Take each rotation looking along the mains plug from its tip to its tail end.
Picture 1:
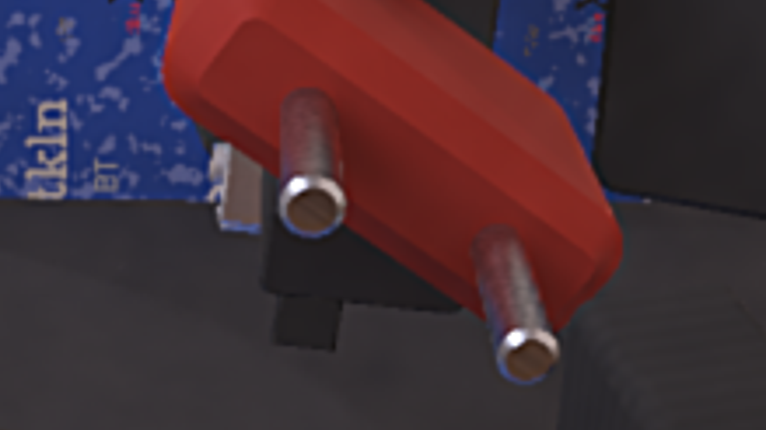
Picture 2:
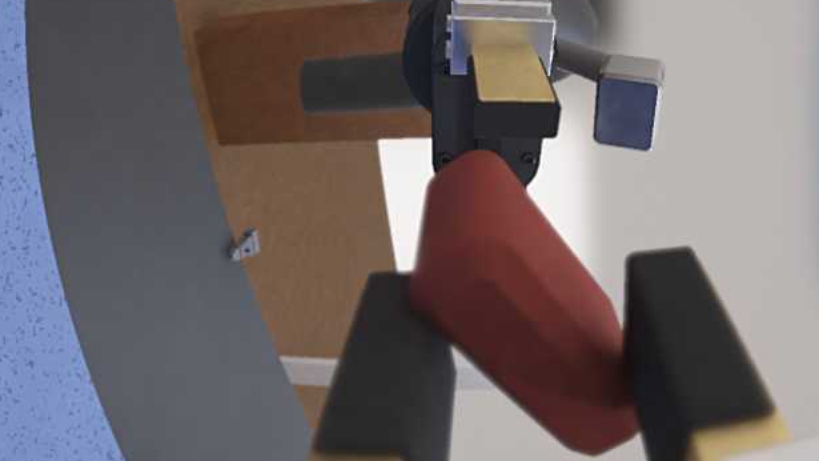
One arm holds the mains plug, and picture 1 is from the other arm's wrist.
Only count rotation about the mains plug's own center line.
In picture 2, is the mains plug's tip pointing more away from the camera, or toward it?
away
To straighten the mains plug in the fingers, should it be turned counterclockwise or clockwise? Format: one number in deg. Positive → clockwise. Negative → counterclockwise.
-30
